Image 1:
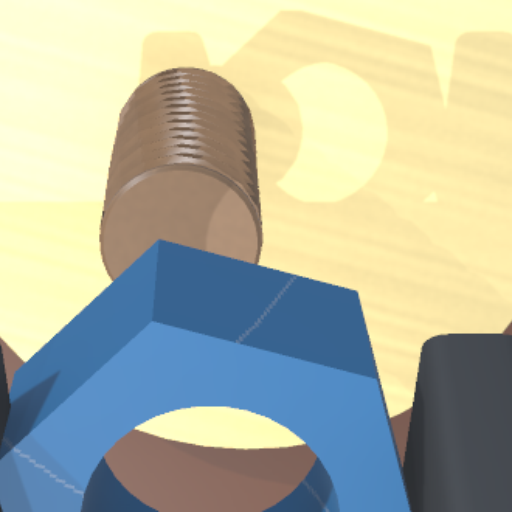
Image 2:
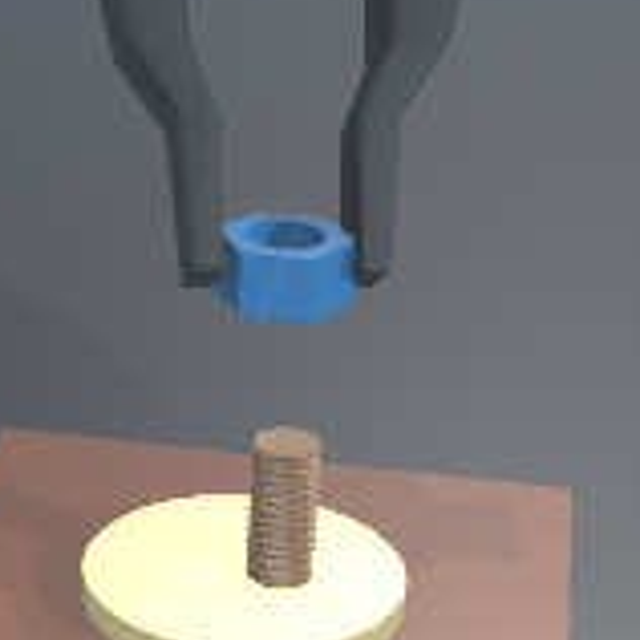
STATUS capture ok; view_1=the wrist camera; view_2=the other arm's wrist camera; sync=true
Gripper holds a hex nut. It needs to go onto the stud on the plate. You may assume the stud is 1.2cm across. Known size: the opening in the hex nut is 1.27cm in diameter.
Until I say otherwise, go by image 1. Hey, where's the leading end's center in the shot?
(210, 419)

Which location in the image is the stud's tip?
(180, 243)

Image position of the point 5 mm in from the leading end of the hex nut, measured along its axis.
(210, 467)

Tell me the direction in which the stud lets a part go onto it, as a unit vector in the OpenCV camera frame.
[0.00, -0.22, 0.98]

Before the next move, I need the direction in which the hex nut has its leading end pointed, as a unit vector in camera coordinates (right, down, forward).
[0.00, -0.22, 0.98]

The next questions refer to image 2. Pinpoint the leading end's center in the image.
(282, 298)

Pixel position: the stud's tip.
(287, 441)

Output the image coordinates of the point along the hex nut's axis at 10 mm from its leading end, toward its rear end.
(285, 236)

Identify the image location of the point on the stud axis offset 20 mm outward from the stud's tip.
(294, 325)

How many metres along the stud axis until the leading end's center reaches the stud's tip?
0.0244 m

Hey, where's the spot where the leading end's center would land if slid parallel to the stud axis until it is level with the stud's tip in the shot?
(274, 441)

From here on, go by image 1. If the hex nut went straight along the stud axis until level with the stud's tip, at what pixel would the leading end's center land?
(210, 244)

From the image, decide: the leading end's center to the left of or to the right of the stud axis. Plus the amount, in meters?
right, 0.0021 m

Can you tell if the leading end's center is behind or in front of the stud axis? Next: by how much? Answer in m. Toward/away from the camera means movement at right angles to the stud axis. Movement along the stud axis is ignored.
0.0000 m

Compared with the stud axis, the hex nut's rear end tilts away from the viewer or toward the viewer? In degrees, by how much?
0°

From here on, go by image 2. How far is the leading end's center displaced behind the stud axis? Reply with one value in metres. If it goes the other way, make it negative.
-0.0003
